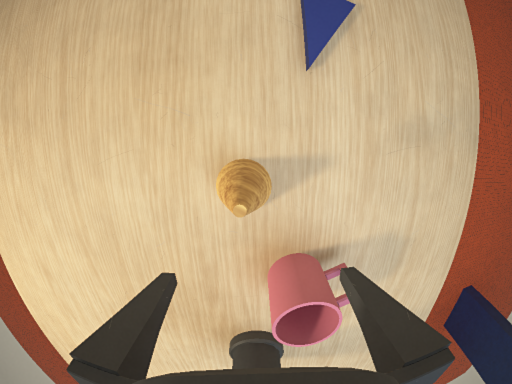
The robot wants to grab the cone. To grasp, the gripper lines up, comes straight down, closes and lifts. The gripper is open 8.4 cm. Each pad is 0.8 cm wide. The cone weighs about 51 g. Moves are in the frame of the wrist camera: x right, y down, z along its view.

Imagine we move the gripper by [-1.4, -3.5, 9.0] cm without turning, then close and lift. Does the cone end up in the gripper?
Yes

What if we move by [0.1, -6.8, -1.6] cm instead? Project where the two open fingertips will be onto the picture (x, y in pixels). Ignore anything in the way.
[162, 137] and [356, 132]

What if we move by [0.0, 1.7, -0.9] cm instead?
[174, 314] and [342, 309]

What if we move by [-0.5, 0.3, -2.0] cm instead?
[153, 298] and [344, 295]

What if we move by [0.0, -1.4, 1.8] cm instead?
[184, 243] and [331, 239]
